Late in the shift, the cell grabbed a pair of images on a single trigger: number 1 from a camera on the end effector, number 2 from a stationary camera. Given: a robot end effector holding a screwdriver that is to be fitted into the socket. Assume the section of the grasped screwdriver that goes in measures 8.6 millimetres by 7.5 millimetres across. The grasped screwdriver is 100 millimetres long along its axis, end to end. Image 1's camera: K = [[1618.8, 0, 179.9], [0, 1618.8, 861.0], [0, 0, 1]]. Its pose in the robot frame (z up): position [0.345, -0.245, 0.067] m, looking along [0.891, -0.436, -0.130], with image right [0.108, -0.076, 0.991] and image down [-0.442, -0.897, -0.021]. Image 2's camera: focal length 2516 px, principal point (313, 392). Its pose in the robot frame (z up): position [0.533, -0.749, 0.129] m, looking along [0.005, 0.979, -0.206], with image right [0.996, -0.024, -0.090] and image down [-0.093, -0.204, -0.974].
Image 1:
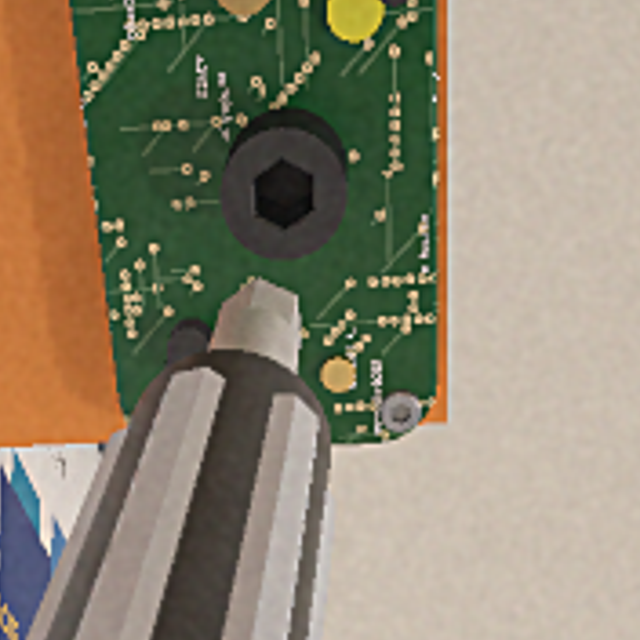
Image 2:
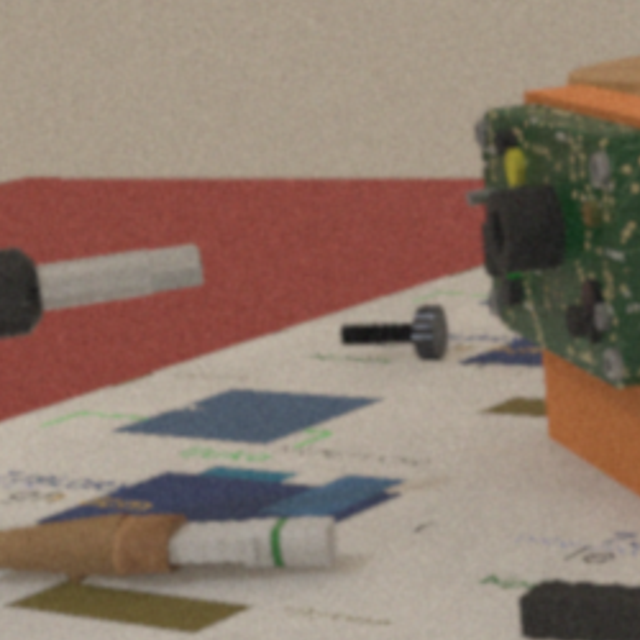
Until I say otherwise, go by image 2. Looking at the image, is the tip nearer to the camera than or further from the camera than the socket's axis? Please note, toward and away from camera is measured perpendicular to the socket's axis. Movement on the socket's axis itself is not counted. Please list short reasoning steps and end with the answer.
Image 2: tip at (199, 264), socket at (497, 233)
Image 1: tip at (262, 319), socket at (283, 195)
Let g be the gap along the axis, d the offset away from image 2's camera, and s the offset downward in image 2
s ≈ -1.1 mm
In image 2 it looks 57.7 mm out along the axis: 0.96 g + 0.27 d = 57.7
In image 1 it looks 11.7 mm out along the axis: 0.26 g - 0.9 d + 0.34 s = 11.7
Solving: g = 59.1 mm, d = 3.7 mm
Answer: Further
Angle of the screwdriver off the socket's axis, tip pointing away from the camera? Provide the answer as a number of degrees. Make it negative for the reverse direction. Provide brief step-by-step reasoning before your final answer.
If it were straight, the screwdriver would be seen about 81° from end-on
It's seen about 83° from end-on
Its back end leans 83 - 81 = 2° further from the camera, so its tip points nearer to the camera
Answer: -2
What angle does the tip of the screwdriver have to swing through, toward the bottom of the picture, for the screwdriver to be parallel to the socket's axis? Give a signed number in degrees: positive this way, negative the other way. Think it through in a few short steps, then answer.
Tip at (199, 264)
30 mm back along its center line: (45, 287)
If it were straight, that would be at (45, 283)
The difference has a component of 4.1 px toward the bottom of the picture
At about 5.24 px/mm, that's 4.1 / 5.24 = 0.8 mm
Its back end leans asin(0.8 / 30) = 2° that way, so its tip points toward the top of the picture
Answer: 2
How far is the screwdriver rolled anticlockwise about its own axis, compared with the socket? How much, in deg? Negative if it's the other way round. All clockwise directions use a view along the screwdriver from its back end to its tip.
2
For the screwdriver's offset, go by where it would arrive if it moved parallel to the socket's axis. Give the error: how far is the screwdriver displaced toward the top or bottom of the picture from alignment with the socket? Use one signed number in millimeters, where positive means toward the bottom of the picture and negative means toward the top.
-1.1 mm
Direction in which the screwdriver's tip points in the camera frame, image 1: [0.12, -0.59, 0.80]
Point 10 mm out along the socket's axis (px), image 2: (448, 239)
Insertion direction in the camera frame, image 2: [0.97, -0.13, 0.19]
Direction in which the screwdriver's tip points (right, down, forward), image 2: [0.97, -0.16, 0.16]
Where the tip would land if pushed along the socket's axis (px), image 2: (491, 228)
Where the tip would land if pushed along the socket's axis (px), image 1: (285, 164)
